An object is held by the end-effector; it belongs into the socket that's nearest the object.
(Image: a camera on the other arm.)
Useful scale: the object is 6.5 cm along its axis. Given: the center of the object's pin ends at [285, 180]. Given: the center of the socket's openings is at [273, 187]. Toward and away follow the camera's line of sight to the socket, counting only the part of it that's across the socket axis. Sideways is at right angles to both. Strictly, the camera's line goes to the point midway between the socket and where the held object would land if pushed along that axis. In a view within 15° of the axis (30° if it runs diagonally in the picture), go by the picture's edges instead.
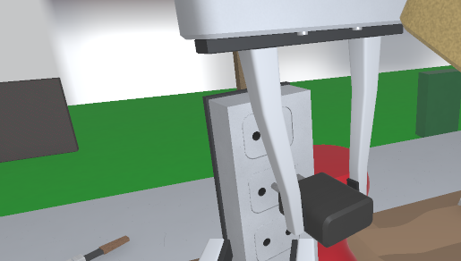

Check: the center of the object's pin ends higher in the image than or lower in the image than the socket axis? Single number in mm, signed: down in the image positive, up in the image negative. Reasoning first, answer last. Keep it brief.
Leading end at [285, 180], socket at [273, 187]
Gap along the axis ≈ 7.9 mm
Pushed straight in, it lands at [279, 177]
Its miss has a component of 11.2 px up in the image
Scale that way ≈ 1.48 px/mm
Offset = 11.2 / 1.48 = 7.6 mm
Final answer: -7.6
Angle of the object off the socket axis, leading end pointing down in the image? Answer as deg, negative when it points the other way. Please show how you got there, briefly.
Leading end at [285, 180]
50 mm back along its center line: [333, 211]
If it were straight, that would be at [335, 208]
The difference has a component of 3.4 px down in the image
At about 1.76 px/mm, that's 3.4 / 1.76 = 1.9 mm
Its tail end leans asin(1.9 / 50) = 2° that way, so its leading end points up in the image
Final answer: -2
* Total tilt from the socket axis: 2°
